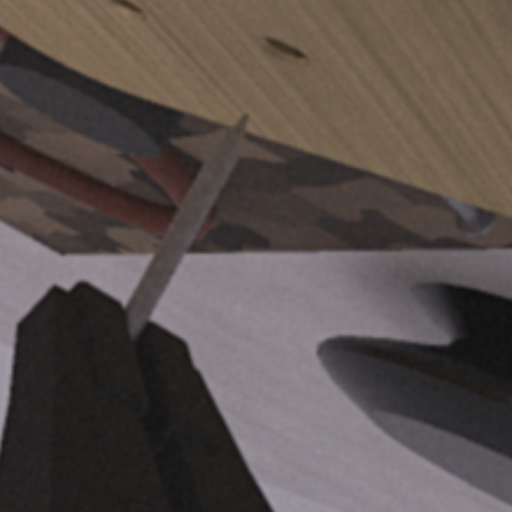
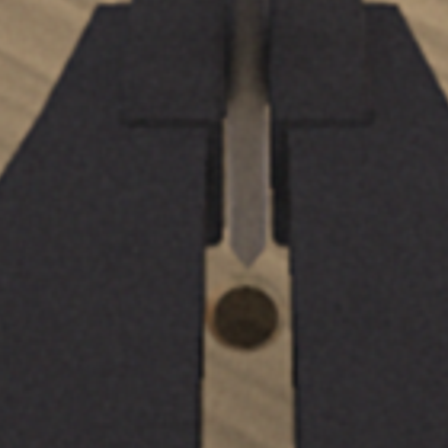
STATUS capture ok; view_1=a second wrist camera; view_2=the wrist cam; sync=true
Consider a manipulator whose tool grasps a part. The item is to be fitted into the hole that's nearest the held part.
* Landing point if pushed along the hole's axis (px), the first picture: [282, 51]
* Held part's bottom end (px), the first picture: [247, 114]
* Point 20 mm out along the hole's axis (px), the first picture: [182, 233]
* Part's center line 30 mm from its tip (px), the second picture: [247, 34]

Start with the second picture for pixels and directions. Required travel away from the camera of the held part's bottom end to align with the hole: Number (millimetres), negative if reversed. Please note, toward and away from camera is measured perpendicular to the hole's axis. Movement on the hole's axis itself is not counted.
0.0
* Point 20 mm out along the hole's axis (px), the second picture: [245, 175]
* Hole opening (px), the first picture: [283, 51]
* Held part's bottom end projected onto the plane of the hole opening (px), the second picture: [247, 312]
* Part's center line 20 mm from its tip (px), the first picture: [146, 296]
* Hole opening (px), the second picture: [245, 312]
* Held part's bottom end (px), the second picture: [247, 267]
